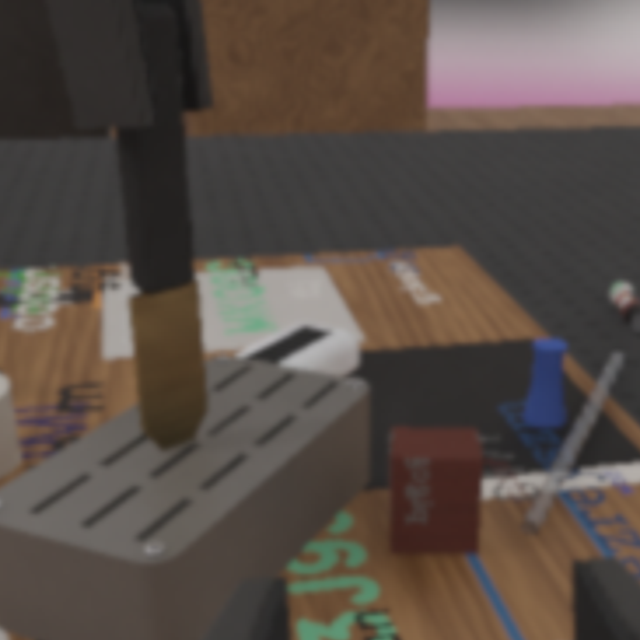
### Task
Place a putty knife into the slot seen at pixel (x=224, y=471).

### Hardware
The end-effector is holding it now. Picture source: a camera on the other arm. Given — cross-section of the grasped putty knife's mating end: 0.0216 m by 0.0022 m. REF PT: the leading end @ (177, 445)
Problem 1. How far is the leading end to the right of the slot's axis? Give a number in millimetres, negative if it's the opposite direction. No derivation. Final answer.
-12.5

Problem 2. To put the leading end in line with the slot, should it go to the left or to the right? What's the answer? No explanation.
Right

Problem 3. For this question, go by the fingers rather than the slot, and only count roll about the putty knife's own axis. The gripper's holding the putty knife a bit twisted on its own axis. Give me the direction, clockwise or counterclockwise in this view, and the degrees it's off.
Clockwise, 20°

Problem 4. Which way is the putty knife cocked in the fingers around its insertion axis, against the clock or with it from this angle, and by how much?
With the clock, 20°

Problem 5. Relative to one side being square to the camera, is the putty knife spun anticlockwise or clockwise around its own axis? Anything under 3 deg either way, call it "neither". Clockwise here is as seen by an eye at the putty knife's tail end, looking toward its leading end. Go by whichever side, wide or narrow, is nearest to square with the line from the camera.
Anticlockwise

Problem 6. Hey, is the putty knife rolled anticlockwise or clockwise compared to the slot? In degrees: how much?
Clockwise, 20 deg

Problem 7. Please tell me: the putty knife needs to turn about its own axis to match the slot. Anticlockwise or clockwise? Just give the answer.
Anticlockwise

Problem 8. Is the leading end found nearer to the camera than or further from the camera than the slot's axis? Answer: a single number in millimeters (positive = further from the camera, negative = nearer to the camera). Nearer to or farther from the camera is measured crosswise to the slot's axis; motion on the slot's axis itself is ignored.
18.0
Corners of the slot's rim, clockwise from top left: (196, 488), (241, 452), (251, 455), (207, 490)
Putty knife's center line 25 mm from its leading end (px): (170, 364)
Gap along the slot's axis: 0.1 mm
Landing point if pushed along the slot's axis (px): (177, 445)
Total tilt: 0 deg
